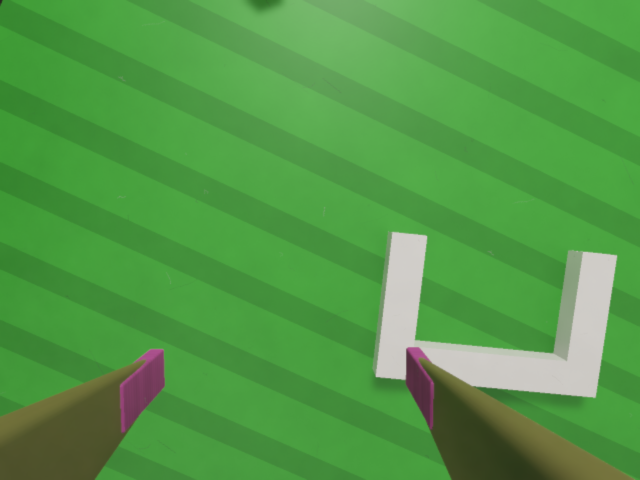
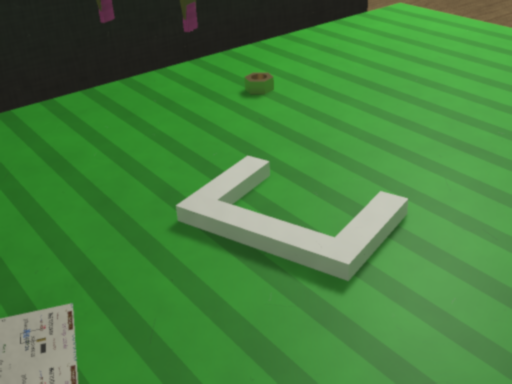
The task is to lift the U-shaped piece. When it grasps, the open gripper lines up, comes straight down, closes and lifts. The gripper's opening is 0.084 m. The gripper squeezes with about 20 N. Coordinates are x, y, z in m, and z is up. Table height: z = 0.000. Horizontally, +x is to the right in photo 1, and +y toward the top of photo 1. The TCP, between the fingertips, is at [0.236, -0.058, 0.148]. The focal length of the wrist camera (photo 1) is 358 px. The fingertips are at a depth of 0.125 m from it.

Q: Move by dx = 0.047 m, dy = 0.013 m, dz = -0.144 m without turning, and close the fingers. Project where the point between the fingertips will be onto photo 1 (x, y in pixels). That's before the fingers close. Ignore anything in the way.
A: [364, 270]

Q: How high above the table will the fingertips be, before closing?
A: 0.004 m

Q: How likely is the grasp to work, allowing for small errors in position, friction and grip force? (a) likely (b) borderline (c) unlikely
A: b
